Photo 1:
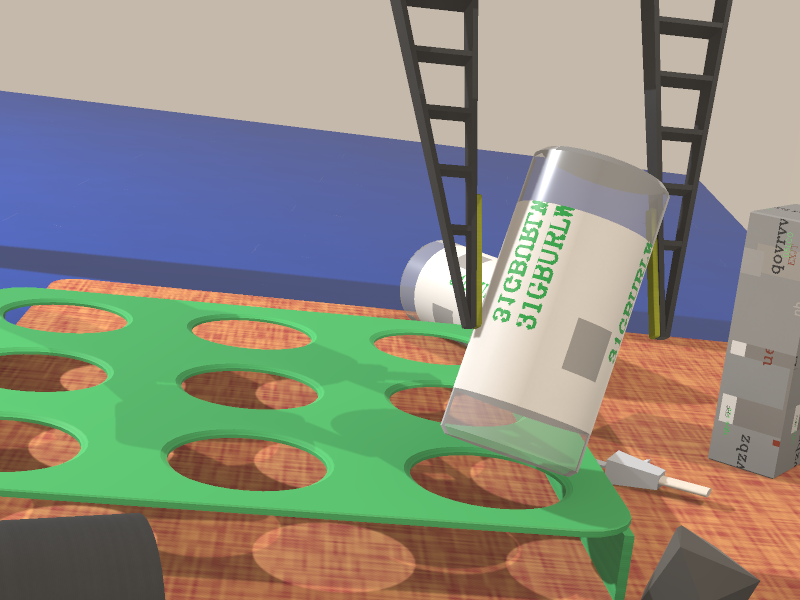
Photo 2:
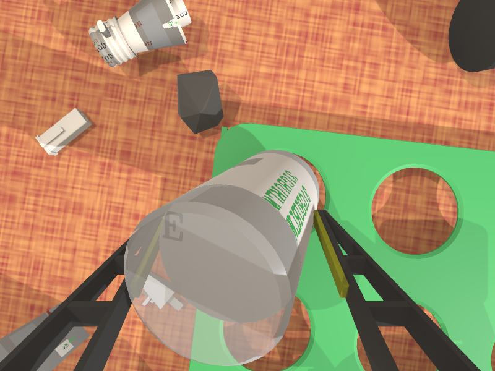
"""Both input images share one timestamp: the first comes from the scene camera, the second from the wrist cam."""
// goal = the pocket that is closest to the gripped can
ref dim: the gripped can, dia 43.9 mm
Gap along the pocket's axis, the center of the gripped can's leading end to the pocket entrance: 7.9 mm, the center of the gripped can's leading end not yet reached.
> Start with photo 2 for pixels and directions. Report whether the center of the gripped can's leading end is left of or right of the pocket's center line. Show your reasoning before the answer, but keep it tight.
Leading end at [276, 191], pocket at [282, 195]
Gap along the axis ≈ 7.9 mm
Pushed straight in, it lands at [274, 191]
Its miss has a component of 7.6 px left
Scale that way ≈ 1.83 px/mm
Offset = 7.6 / 1.83 = 4.2 mm
Answer: Left
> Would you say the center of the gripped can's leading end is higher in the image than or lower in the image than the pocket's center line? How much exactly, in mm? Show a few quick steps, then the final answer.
Leading end at [276, 191], pocket at [282, 195]
Gap along the axis ≈ 7.9 mm
Pushed straight in, it lands at [274, 191]
Its miss has a component of 4.1 px up in the image
Scale that way ≈ 1.83 px/mm
Offset = 4.1 / 1.83 = 2.2 mm
Answer: 2.2 mm higher
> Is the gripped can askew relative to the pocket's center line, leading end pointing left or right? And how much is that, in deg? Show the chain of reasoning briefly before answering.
Leading end at [276, 191]
50 mm back along its center line: [249, 226]
If it were straight, that would be at [289, 191]
The difference has a component of 40.1 px left
At about 2.78 px/mm, that's 40.1 / 2.78 = 14.4 mm
Its rear end leans asin(14.4 / 50) = 17° that way, so its leading end points right
Answer: 17 degrees right
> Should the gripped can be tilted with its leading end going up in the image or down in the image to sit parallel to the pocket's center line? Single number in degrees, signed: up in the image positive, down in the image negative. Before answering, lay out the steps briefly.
Leading end at [276, 191]
50 mm back along its center line: [249, 226]
If it were straight, that would be at [289, 191]
The difference has a component of 36.2 px down in the image
At about 2.78 px/mm, that's 36.2 / 2.78 = 13.0 mm
Its rear end leans asin(13.0 / 50) = 15° that way, so its leading end points up in the image
Answer: -15
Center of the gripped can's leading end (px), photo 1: [506, 455]
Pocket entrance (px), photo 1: [488, 476]
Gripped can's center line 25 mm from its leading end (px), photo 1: [533, 377]
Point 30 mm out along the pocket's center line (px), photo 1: [501, 382]
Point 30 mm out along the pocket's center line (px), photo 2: [290, 196]
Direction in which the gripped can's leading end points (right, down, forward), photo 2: [0.29, -0.24, 0.93]
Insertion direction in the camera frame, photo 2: [0.00, 0.02, 1.00]
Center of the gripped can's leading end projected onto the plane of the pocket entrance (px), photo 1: [503, 479]
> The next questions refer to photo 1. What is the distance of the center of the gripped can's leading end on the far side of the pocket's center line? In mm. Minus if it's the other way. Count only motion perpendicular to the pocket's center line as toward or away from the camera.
-0.8
